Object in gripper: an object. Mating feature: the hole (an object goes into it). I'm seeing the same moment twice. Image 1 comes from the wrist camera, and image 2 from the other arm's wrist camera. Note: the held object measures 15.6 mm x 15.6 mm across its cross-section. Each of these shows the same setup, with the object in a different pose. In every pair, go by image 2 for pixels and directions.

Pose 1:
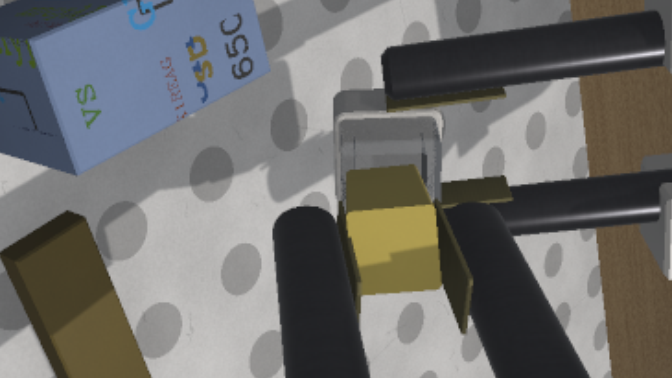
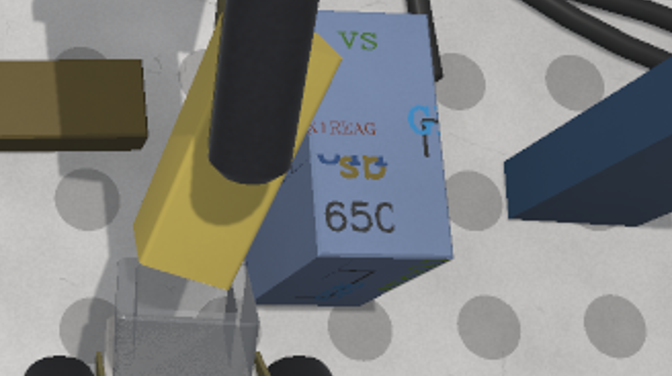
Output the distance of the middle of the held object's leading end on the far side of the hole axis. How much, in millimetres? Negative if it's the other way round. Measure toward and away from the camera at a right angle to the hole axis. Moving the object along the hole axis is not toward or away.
2
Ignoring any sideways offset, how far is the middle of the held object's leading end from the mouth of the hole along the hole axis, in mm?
5 mm

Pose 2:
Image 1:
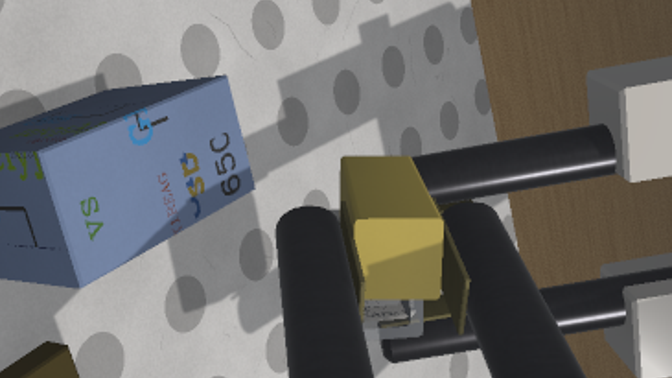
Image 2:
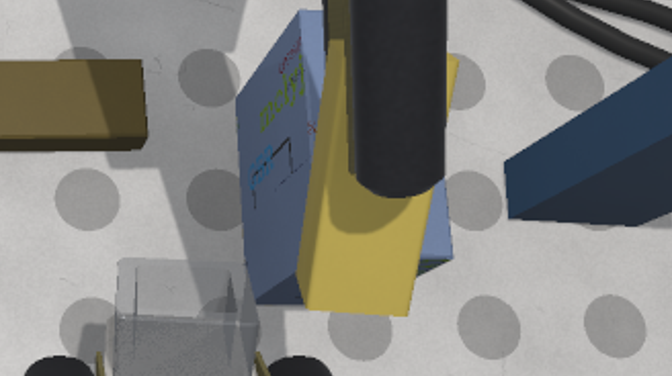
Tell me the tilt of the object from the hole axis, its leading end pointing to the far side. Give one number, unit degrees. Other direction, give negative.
-4
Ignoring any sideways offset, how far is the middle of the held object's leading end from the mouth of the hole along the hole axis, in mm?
1 mm
